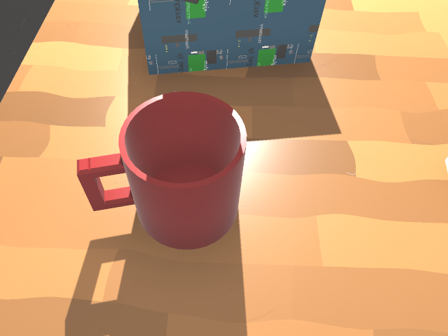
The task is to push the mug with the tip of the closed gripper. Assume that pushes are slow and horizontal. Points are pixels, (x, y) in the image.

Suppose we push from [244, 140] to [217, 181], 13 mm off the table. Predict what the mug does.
It slides, and turns clockwise by about 20° (seen from above).
